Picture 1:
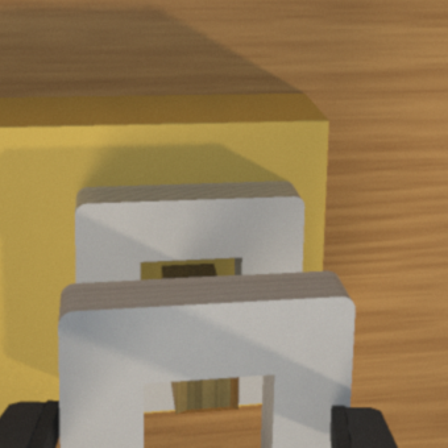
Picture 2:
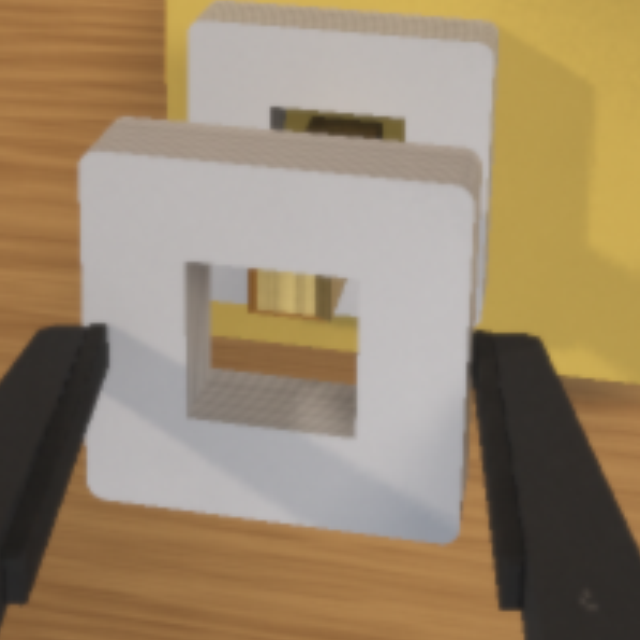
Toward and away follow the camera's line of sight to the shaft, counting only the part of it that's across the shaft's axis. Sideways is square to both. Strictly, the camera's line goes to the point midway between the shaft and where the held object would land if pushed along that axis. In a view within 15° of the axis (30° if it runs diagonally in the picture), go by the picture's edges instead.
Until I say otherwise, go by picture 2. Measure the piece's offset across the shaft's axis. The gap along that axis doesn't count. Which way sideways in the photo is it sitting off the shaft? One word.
right

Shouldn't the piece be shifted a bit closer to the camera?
No

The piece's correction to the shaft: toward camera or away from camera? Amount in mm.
Away from camera, 0.7 mm.
